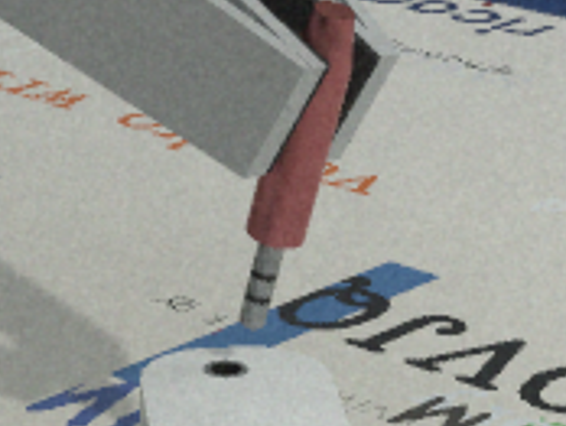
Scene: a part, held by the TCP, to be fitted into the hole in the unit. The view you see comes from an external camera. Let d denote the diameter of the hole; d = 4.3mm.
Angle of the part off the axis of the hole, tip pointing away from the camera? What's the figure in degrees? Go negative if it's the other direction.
+10.0
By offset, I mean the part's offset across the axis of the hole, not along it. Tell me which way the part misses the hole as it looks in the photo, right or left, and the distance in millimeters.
Right, 3 millimeters
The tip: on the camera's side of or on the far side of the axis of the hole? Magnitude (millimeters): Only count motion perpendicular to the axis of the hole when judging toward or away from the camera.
1 mm to the far side
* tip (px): [250, 324]
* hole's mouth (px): [225, 369]
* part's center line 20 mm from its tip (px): [286, 192]
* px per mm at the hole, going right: 7.6
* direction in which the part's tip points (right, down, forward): [-0.19, 0.79, 0.59]
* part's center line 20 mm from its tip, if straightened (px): [253, 177]
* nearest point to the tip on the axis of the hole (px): [226, 326]
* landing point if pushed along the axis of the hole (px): [249, 367]
